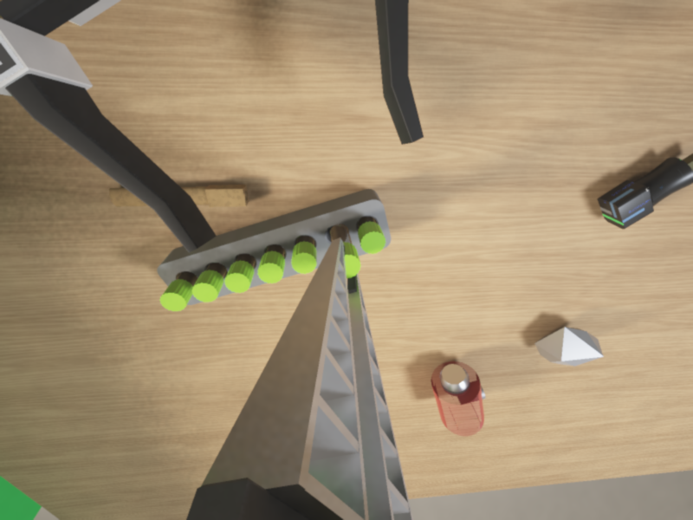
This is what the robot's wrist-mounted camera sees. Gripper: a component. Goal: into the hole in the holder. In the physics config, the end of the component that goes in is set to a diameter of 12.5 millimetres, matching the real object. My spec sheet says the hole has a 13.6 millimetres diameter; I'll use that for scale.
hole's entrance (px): (336, 235)
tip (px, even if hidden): (339, 231)
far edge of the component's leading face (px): (340, 238)
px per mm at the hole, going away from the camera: 1.3
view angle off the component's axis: 27°
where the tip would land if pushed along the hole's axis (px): (339, 230)
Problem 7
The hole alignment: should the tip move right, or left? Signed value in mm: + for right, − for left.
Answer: -2.6
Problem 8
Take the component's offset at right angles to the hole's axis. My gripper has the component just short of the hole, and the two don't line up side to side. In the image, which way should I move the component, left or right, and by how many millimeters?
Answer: Left, 2.6 mm
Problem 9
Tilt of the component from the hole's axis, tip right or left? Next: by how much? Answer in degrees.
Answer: left, 2°
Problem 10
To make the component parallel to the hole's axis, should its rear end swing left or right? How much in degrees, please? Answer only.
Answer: left, 2°
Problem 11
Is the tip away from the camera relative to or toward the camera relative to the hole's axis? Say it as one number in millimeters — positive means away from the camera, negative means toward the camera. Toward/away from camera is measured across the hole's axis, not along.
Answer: -3.5
